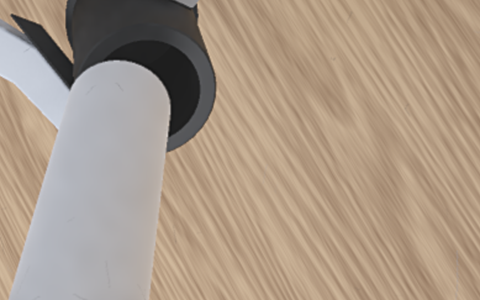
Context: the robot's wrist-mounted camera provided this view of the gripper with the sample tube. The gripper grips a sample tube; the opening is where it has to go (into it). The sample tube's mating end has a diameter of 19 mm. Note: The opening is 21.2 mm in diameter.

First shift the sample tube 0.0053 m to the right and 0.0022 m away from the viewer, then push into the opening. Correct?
No. Tilt the sample tube's rear end 9° to the right and 3° toward the viewer, pivoting on its tip. Then make that move, and push it straight in.
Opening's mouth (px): [145, 92]
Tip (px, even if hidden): [119, 106]
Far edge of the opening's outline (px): [153, 142]
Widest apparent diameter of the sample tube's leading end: 92 px
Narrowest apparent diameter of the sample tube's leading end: 83 px
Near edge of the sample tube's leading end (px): [111, 63]
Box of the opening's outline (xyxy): [90, 40, 200, 143]
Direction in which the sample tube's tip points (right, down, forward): [0.14, -0.57, 0.81]
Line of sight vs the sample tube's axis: 27°
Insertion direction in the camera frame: [0.01, -0.51, 0.86]
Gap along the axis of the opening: 0.0095 m
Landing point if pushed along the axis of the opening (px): [116, 87]
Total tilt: 9°
